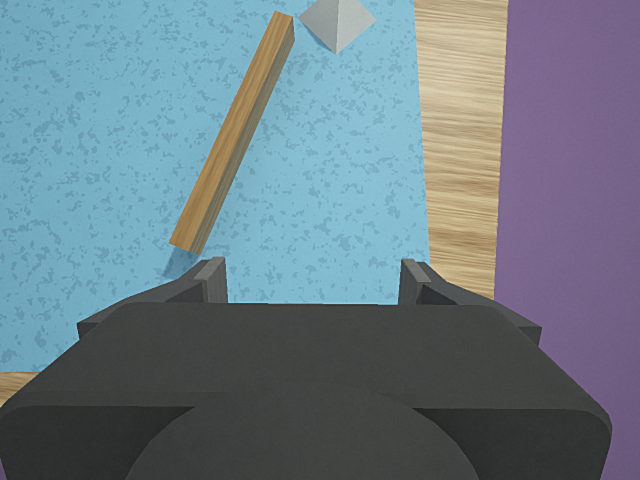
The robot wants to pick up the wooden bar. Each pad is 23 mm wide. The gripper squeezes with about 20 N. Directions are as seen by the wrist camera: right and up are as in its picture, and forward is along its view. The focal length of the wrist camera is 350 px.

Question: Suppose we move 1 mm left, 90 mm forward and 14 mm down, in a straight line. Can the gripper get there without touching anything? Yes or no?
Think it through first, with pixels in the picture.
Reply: Path of the gripper's tip: (313, 284) to (314, 288)
Height above the table: 158 mm to 67 mm
Nothing is in the way.
Answer: Yes

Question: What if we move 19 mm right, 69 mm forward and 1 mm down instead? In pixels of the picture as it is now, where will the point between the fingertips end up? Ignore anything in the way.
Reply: (343, 273)

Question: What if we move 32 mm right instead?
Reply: (383, 284)

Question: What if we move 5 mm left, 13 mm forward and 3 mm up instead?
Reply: (304, 274)

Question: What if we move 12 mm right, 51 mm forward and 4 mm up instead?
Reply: (334, 266)
